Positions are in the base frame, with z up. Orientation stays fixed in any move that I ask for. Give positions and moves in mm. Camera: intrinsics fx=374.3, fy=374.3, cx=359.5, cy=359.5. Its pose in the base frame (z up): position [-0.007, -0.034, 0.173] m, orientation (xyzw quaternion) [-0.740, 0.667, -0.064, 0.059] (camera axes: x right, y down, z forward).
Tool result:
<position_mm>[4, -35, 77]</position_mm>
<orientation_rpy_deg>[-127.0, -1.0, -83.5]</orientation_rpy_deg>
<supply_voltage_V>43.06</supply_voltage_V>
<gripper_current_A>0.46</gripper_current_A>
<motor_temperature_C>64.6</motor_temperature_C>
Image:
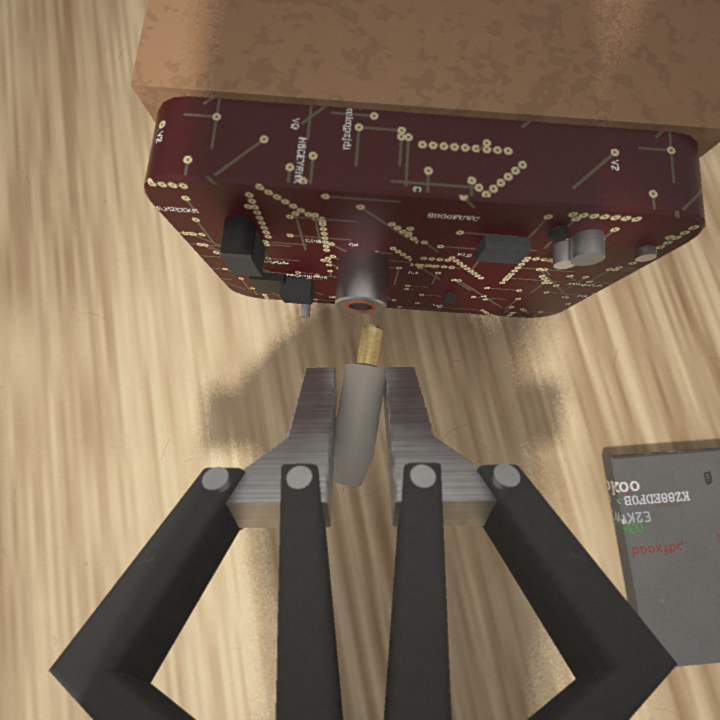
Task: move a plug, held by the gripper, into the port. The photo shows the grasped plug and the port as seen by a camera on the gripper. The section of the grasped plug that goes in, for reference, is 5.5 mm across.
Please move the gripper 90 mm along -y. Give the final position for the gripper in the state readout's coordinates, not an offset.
[4, -125, 77]

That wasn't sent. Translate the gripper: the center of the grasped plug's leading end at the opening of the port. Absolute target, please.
[8, -31, 81]

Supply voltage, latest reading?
43.06 V
